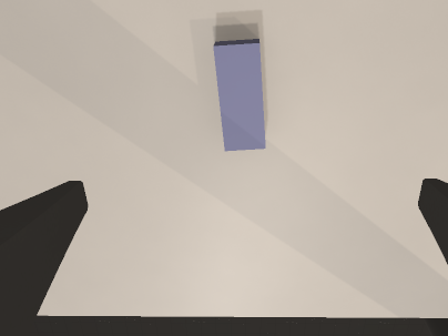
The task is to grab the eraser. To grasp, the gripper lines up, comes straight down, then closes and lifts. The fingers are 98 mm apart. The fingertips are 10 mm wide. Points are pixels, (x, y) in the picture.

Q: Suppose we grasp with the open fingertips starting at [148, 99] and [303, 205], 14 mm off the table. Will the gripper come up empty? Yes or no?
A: Yes
